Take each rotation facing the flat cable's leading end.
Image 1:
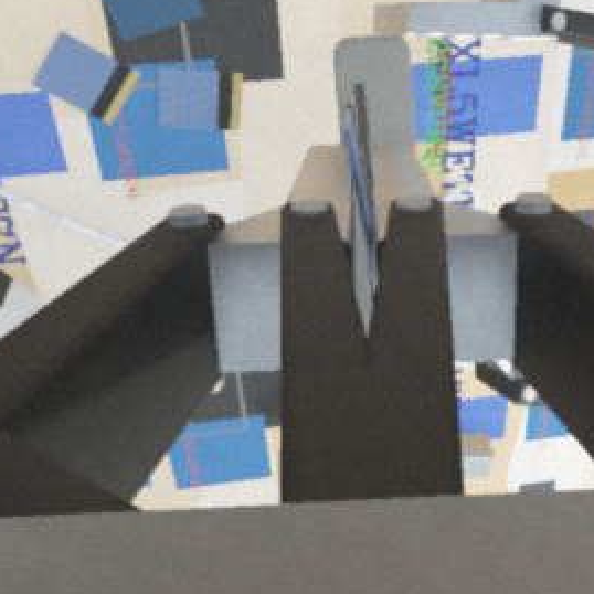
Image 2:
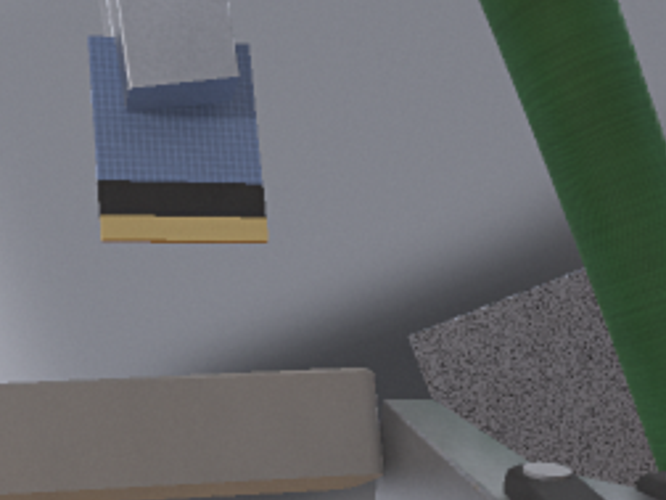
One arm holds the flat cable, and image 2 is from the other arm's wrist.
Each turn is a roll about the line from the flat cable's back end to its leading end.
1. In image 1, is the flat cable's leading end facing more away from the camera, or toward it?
Away
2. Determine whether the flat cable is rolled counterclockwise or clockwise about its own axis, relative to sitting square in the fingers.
Clockwise
